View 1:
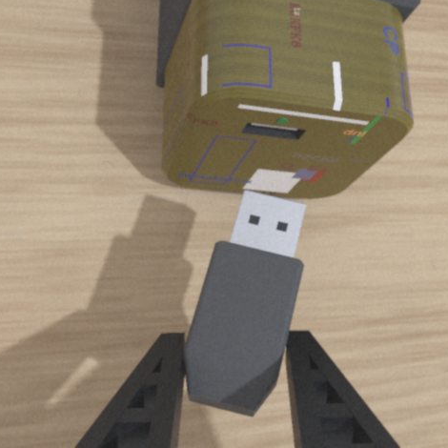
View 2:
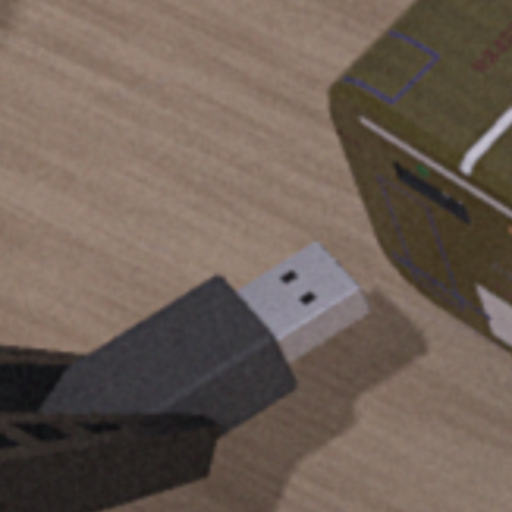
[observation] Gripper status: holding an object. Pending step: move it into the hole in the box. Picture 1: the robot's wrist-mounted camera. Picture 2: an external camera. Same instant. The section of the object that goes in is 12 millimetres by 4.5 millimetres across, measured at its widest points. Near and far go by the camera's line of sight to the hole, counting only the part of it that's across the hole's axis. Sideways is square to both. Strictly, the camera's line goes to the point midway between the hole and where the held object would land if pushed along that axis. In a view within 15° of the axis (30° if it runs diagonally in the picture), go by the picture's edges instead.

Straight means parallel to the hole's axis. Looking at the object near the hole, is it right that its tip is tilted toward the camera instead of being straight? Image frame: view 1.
No

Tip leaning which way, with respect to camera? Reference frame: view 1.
Away from the camera.

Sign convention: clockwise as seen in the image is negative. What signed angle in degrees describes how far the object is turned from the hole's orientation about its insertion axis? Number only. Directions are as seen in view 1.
16.0

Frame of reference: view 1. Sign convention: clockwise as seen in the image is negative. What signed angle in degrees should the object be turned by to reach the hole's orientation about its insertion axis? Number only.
-16.0

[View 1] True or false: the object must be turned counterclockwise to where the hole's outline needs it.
False

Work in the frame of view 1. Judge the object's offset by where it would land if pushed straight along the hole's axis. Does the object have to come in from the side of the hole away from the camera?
No

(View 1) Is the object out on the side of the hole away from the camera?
No

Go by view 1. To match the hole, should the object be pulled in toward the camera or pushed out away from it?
Pushed out

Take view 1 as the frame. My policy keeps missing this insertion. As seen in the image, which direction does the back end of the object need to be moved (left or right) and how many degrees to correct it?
Right, 14.7 degrees
